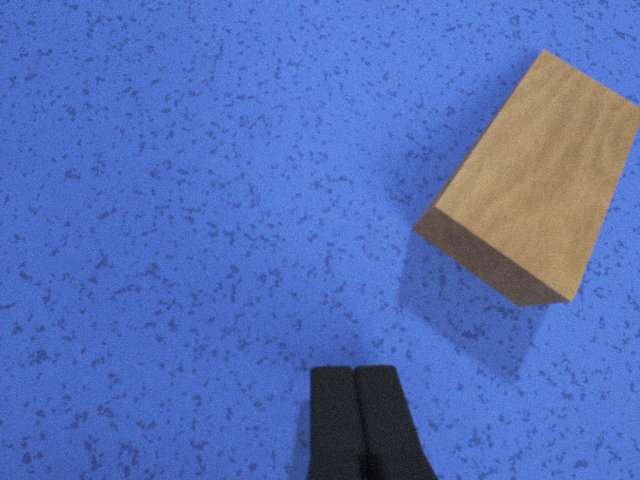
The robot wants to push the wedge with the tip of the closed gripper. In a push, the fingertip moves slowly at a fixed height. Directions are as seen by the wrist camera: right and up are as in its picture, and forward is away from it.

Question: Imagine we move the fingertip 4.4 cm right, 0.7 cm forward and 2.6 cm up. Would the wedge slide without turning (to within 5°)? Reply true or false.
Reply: false
